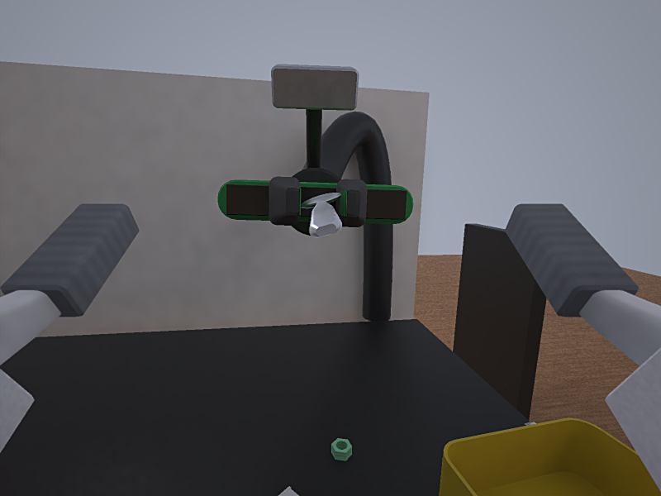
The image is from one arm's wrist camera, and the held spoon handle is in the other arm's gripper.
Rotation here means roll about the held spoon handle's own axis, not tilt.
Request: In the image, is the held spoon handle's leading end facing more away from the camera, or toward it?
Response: toward
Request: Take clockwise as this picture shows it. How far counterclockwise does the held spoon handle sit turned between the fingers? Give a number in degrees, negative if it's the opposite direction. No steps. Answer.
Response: 18.2
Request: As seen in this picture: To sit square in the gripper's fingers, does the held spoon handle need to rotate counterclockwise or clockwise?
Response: clockwise
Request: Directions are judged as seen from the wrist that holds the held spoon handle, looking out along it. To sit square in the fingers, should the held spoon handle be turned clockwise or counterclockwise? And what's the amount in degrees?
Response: counterclockwise, 18.2°
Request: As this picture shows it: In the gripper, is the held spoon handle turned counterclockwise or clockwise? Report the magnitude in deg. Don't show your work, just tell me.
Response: counterclockwise, 18.2°
